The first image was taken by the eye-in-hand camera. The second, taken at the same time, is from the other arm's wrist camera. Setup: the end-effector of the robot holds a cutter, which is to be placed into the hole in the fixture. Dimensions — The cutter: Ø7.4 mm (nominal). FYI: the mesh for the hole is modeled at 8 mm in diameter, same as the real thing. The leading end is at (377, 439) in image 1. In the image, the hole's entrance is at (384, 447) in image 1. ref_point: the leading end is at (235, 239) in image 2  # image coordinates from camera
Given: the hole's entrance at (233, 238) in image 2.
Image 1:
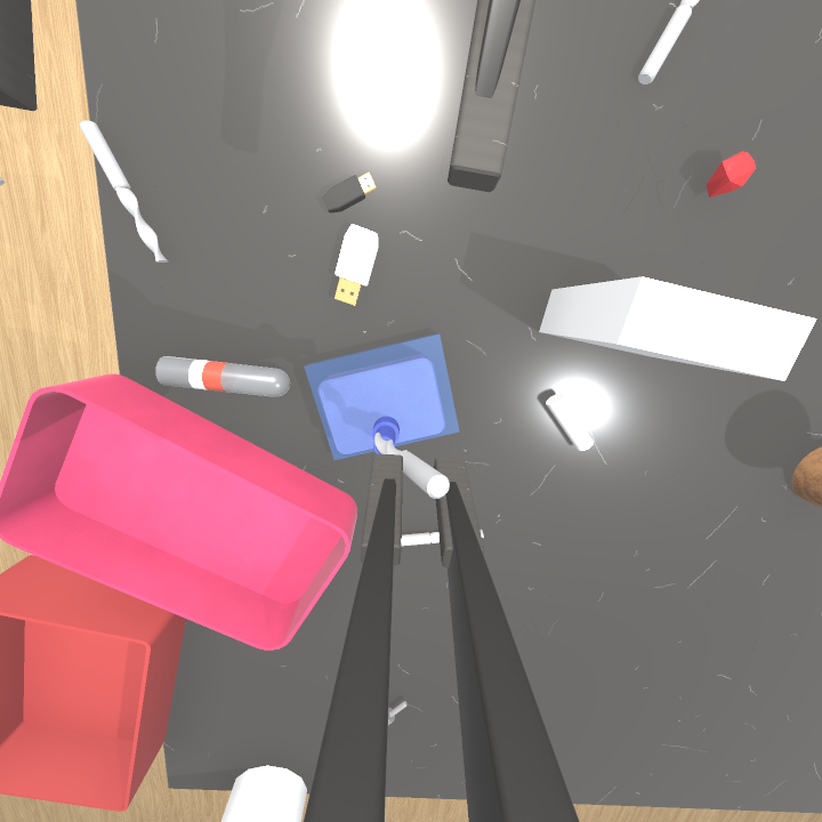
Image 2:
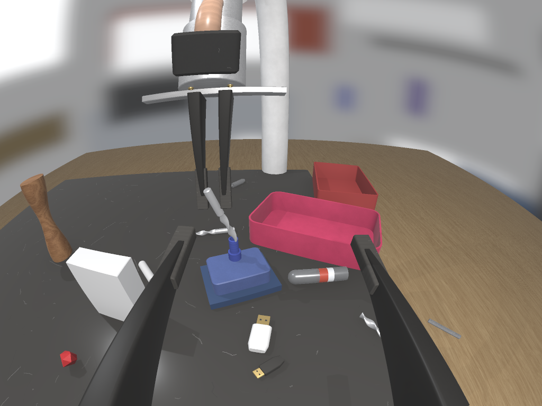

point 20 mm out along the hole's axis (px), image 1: (381, 465)
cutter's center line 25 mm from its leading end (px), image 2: (225, 222)
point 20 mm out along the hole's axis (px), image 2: (231, 222)
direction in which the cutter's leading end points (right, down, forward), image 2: [0.29, 0.74, 0.60]
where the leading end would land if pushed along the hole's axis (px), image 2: (235, 240)
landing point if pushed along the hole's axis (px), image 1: (378, 438)
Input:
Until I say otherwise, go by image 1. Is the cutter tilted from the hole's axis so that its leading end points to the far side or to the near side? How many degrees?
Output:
11 degrees to the far side
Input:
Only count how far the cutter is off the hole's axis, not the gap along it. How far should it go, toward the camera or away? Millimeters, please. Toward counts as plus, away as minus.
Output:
-4 mm
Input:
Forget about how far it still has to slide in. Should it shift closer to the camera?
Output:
No
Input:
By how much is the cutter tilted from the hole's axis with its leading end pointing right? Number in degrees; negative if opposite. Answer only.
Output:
-18
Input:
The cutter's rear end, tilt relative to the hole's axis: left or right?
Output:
right
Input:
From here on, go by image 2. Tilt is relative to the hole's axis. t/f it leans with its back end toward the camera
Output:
true
